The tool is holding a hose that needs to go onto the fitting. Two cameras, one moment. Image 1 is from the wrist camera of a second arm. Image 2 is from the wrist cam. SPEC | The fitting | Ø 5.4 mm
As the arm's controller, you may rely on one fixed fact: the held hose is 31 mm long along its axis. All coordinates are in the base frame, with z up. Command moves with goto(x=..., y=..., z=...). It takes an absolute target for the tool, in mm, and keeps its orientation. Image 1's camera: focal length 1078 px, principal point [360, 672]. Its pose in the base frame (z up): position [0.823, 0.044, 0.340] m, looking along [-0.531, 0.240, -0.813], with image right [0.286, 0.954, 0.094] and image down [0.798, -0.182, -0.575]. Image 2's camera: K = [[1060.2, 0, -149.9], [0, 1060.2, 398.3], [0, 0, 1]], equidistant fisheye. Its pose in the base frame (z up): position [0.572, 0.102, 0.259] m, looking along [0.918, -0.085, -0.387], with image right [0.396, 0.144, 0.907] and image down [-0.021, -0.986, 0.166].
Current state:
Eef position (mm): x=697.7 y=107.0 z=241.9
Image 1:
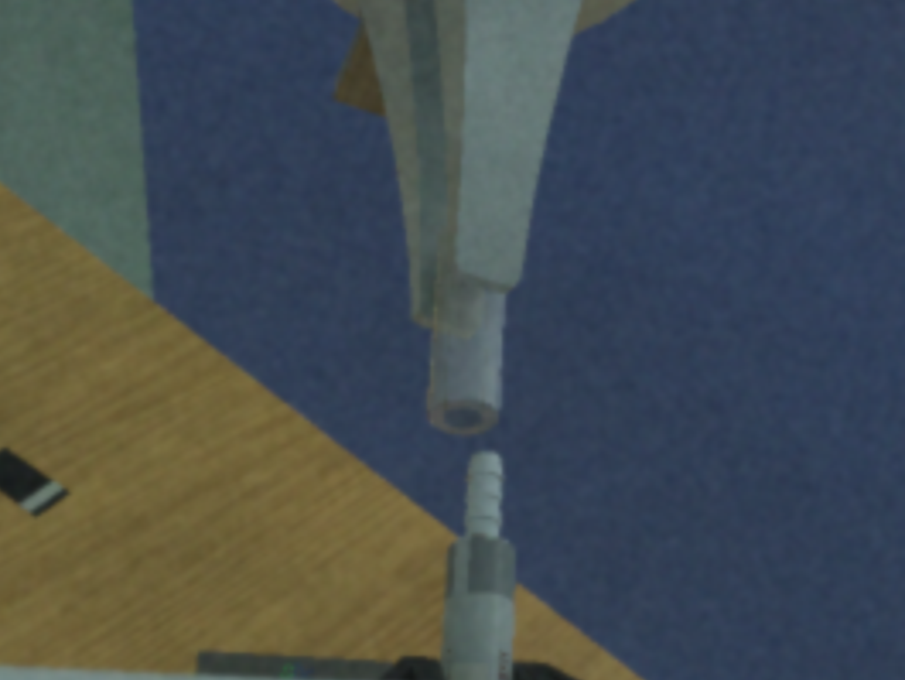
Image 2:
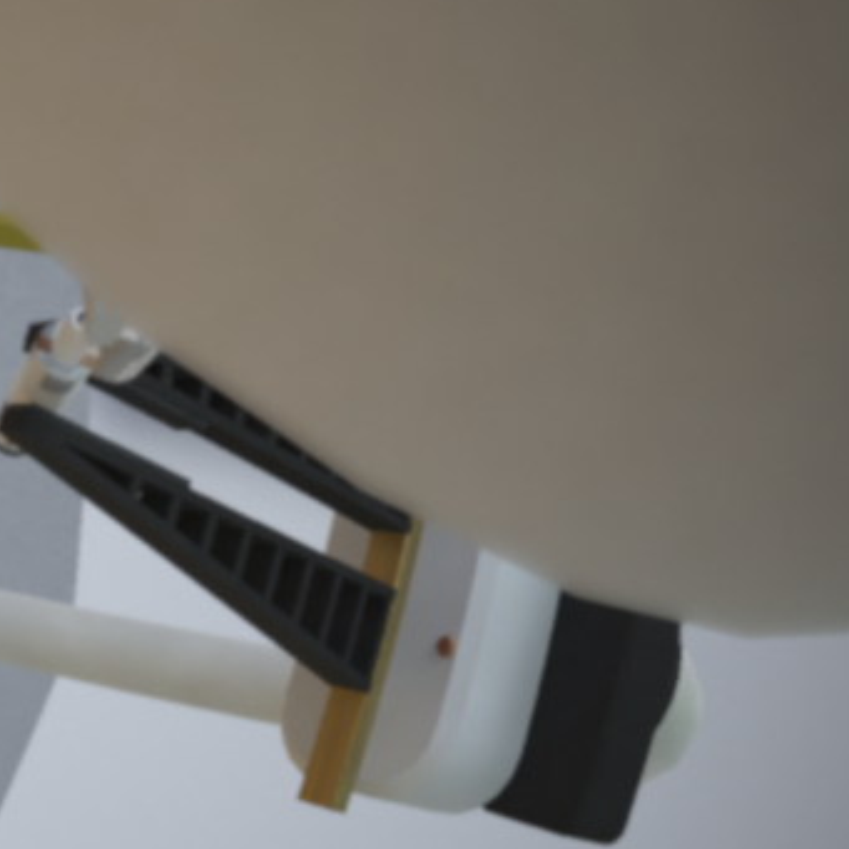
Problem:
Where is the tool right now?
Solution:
x=697.7 y=107.0 z=241.9
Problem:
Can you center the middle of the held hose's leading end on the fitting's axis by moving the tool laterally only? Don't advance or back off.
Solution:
goto(x=698.0, y=111.3, z=238.5)
